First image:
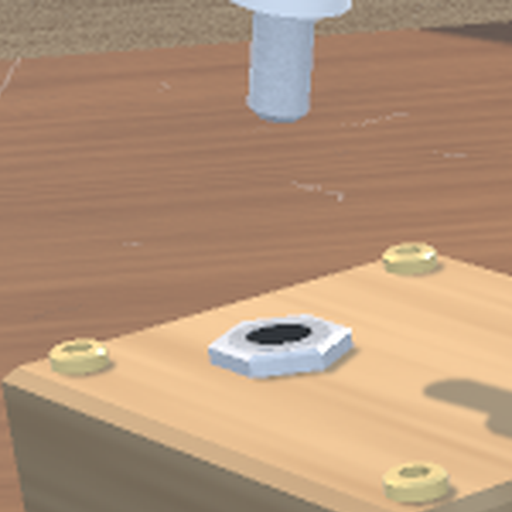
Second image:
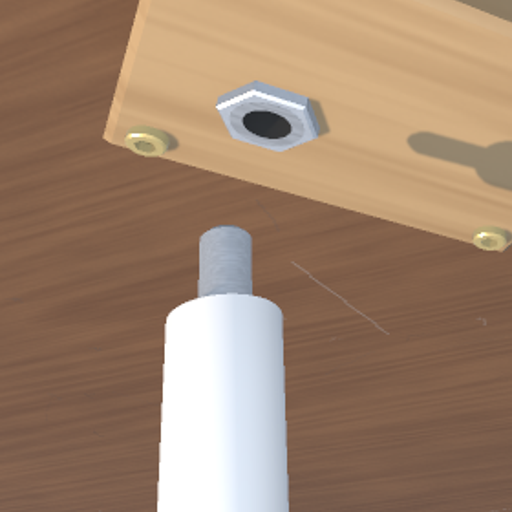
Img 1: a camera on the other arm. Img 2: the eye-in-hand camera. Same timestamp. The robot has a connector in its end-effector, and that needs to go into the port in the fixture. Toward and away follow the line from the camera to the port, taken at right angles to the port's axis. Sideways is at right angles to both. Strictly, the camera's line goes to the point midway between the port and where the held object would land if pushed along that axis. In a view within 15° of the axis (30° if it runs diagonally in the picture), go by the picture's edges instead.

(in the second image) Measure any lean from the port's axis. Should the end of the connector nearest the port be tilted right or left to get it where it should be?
right

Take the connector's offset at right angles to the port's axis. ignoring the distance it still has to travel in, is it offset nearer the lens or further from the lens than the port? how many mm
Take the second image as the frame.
nearer the lens, 4.4 mm

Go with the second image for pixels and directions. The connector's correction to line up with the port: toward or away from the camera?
Away

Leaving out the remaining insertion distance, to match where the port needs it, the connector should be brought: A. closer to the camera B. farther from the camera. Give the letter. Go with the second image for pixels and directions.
B

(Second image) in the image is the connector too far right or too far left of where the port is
too far left
